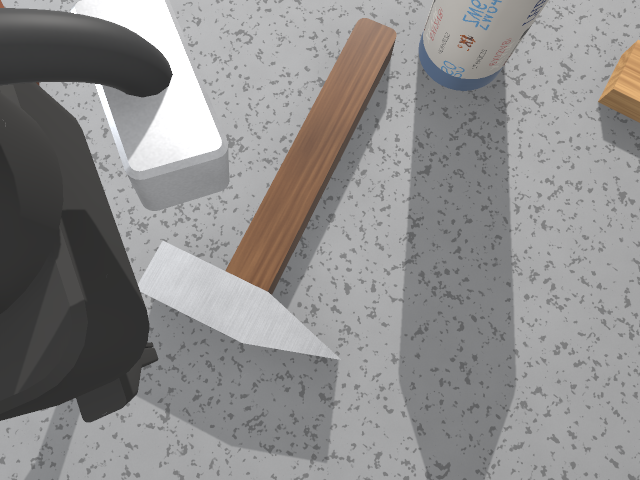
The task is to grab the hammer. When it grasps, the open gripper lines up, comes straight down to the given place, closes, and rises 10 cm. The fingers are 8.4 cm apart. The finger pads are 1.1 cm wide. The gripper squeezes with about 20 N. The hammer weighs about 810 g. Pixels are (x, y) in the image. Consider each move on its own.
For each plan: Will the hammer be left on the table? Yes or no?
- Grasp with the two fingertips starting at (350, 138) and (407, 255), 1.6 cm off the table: Yes
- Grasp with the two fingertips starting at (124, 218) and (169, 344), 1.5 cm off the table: Yes
